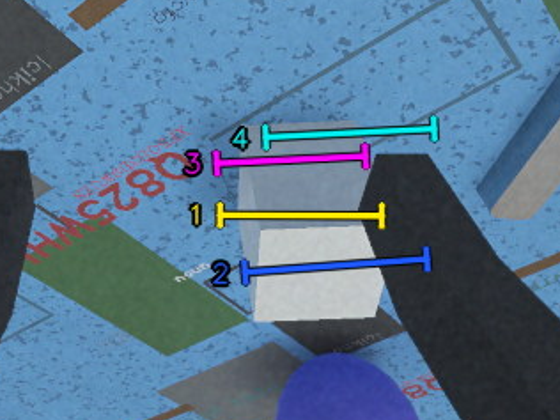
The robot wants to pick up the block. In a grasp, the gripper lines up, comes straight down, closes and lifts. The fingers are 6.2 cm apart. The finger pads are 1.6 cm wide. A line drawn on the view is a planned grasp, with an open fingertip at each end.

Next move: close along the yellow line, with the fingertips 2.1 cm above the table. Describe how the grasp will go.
It's held firmly, and lifts cleanly.
